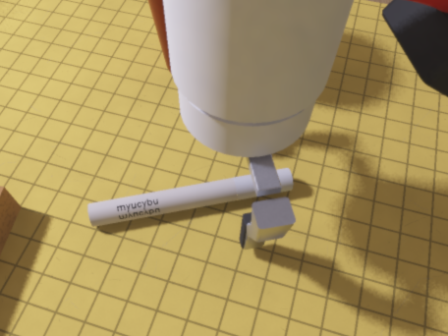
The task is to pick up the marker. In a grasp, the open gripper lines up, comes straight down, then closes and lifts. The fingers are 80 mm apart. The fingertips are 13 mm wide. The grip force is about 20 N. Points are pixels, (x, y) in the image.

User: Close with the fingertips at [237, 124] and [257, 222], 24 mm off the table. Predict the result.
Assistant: The fingers miss it, and close on air.
